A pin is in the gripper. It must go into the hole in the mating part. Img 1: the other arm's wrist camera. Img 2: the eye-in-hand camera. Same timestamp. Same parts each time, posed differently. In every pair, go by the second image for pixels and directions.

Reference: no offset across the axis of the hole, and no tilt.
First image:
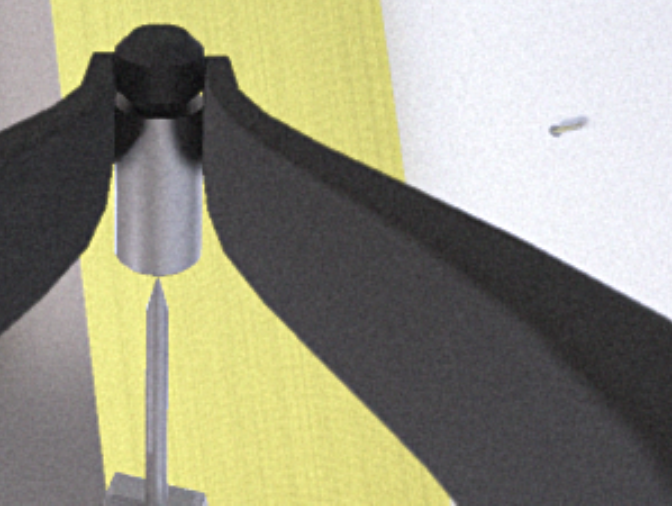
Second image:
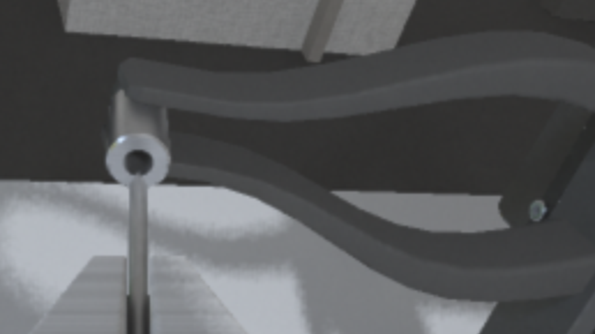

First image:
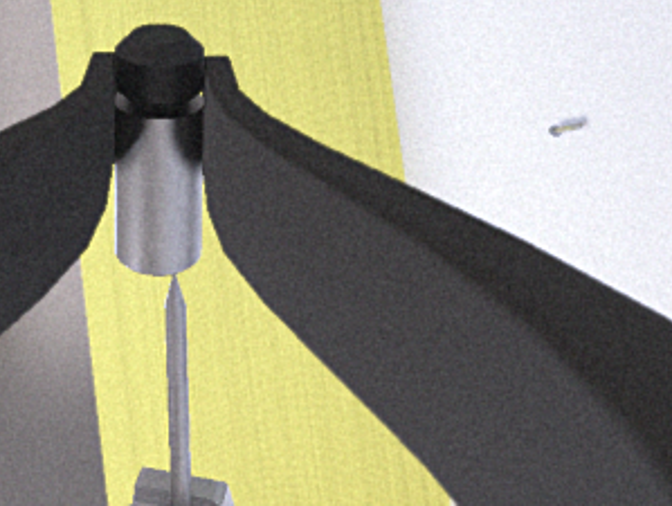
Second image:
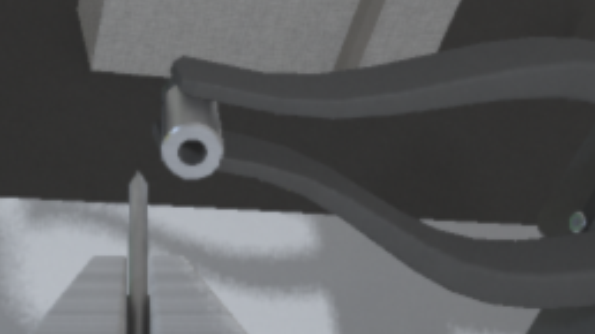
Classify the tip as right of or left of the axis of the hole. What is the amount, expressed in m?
left, 0.0084 m

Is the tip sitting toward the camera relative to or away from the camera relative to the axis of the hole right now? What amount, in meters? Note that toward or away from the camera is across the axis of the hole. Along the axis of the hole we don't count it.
toward, 0.0004 m

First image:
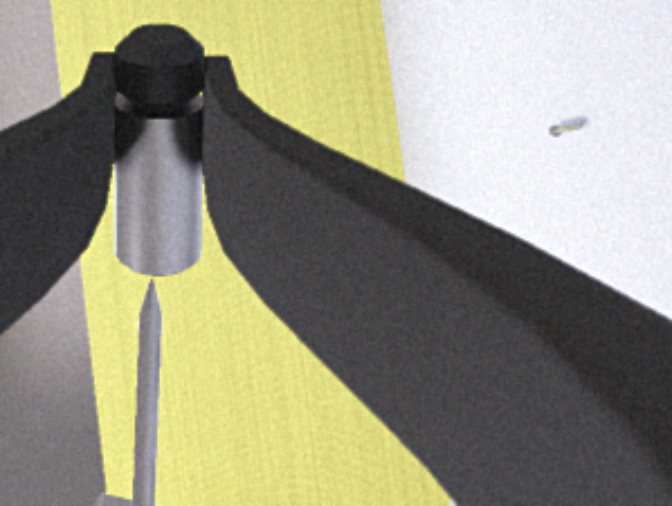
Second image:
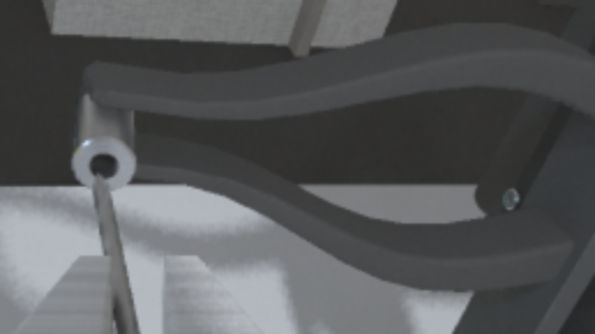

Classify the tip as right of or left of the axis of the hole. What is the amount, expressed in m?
left, 0.0009 m

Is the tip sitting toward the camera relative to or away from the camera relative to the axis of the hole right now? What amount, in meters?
toward, 0.0009 m

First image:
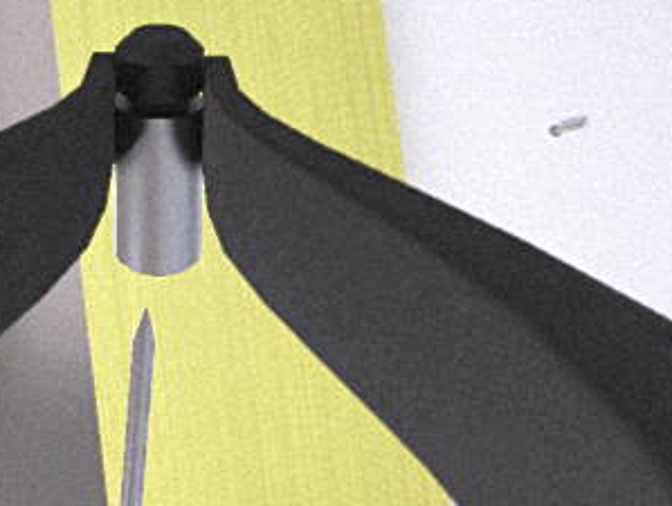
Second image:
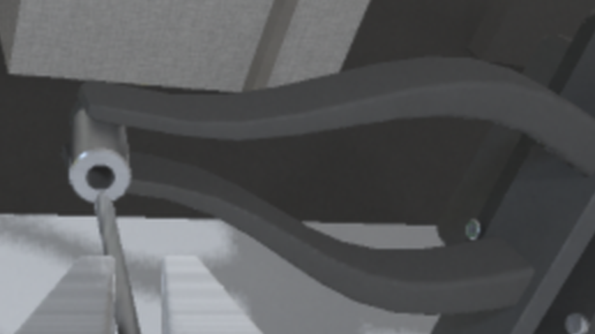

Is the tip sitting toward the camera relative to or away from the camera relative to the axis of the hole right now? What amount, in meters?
toward, 0.0013 m

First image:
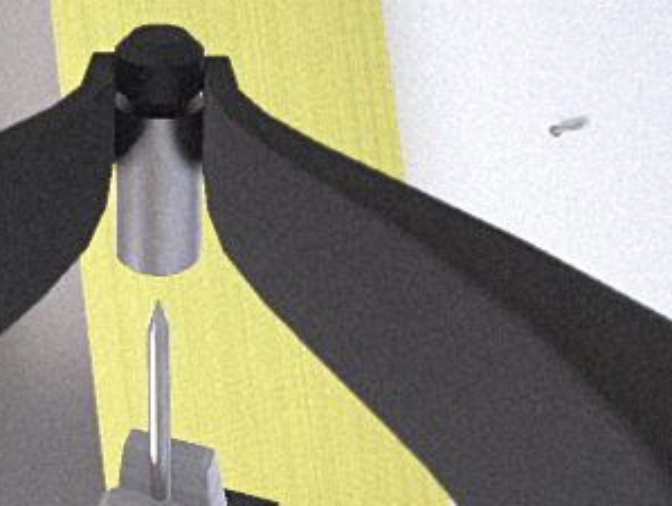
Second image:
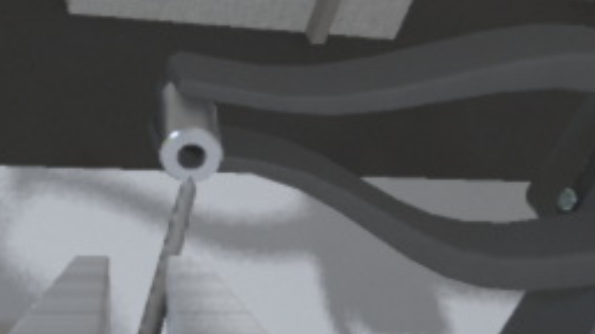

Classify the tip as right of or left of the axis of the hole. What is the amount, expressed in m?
left, 0.0003 m
